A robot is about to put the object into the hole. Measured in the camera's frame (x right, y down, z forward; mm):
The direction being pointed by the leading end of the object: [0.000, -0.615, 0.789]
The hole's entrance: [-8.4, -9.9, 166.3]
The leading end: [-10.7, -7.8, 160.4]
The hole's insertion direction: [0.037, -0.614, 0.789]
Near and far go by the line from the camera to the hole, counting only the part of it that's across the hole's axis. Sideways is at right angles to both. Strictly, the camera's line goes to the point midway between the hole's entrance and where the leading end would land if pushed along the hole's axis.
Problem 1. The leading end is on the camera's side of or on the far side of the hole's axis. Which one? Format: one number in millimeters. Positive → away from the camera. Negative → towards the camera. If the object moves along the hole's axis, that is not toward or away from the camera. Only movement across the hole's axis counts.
-1.7
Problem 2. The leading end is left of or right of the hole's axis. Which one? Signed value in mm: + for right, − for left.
-2.3
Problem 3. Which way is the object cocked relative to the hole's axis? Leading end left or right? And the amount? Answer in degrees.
2 deg left
